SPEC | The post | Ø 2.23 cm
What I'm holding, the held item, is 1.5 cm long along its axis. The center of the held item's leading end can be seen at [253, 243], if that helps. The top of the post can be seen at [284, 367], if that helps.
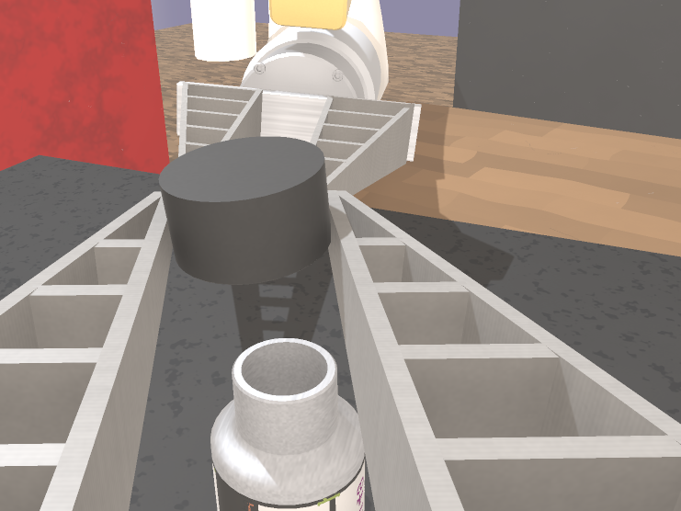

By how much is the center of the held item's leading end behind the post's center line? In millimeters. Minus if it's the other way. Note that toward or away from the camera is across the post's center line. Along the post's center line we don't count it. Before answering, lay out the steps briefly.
Leading end at [253, 243], post at [284, 367]
Gap along the axis ≈ 34.8 mm
Pushed straight on, it lands at [263, 401]
Its miss has a component of 32.9 px toward the viewer
Scale that way ≈ 3.15 px/mm
Offset = 32.9 / 3.15 = 10.4 mm
Answer: -10.4
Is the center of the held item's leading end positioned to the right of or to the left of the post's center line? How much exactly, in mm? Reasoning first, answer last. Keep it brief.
Leading end at [253, 243], post at [284, 367]
Gap along the axis ≈ 34.8 mm
Pushed straight on, it lands at [263, 401]
Its miss has a component of 22.8 px to the left
Scale that way ≈ 4.91 px/mm
Offset = 22.8 / 4.91 = 4.6 mm
Answer: 4.6 mm left
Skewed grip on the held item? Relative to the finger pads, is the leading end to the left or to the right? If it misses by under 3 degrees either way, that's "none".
Right
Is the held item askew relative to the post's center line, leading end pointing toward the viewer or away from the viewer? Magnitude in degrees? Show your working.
If it were straight, the held item would be seen about 63° from end-on
It's seen about 62° from end-on
Its top leans 63 - 62 = 1° toward the viewer, so its leading end points away from the viewer
Answer: 1 degree away
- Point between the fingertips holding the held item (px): [250, 203]
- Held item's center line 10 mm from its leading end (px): [245, 191]
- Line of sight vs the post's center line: 53 degrees
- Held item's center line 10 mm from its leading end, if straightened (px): [249, 190]
